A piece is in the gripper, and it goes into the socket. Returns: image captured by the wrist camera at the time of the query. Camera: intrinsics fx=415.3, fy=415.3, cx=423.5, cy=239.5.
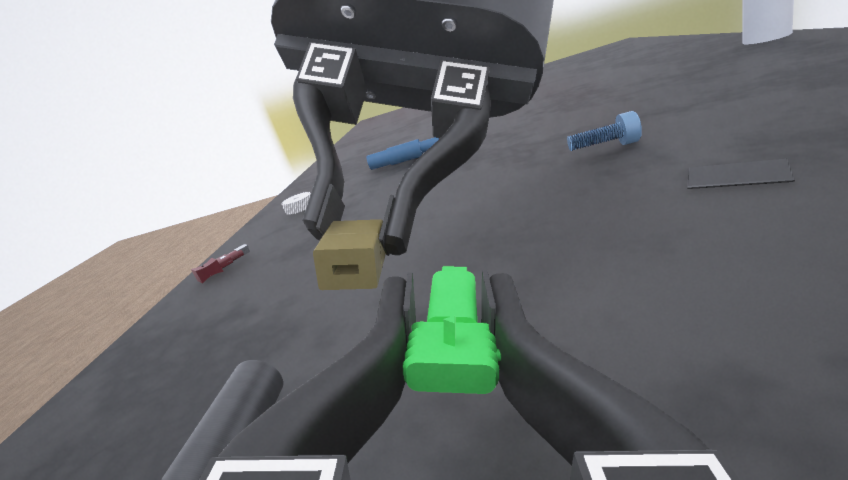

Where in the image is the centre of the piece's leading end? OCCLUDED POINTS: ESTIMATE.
(454, 270)
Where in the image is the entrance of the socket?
(345, 269)
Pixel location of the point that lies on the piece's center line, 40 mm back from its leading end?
(450, 368)
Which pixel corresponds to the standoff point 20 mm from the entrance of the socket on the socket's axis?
(329, 307)
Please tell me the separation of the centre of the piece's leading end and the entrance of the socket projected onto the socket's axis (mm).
1.7 mm
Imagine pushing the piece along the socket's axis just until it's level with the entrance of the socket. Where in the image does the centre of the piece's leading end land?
(454, 267)
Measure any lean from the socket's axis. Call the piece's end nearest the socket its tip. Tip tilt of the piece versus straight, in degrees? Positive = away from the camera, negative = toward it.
-1.7°
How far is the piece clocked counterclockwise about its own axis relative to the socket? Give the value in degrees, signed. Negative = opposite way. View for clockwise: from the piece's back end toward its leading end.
-1.1
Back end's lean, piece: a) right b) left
b
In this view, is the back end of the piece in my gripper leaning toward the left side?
Yes
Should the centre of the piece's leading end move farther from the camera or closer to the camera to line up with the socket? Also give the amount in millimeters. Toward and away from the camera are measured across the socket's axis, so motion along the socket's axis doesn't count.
farther, 6.4 mm
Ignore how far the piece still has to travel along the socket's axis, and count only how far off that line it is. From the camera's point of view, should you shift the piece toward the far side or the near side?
The far side
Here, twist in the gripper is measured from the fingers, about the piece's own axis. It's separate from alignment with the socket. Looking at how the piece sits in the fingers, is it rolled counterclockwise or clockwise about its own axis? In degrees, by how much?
clockwise, 1.1 degrees
